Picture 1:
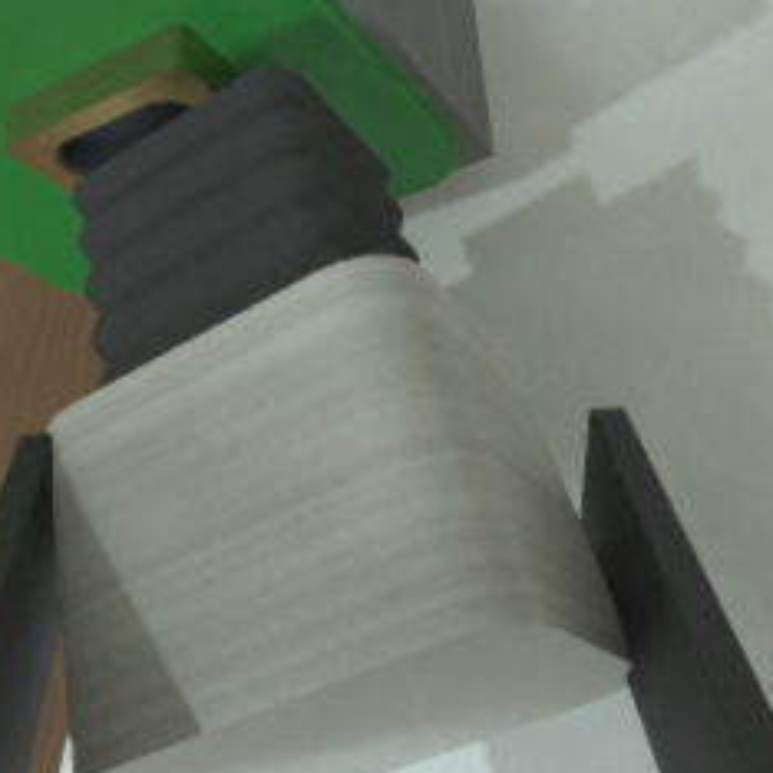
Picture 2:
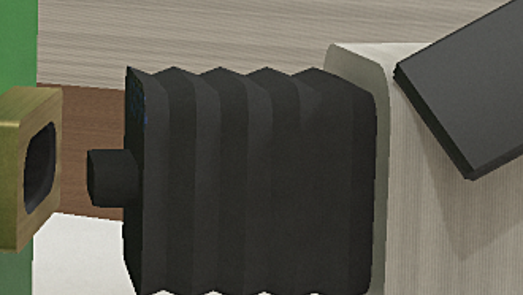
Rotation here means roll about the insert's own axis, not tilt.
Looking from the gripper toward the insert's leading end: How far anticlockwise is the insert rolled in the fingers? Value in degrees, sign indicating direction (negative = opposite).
29
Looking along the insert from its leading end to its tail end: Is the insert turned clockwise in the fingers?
Yes
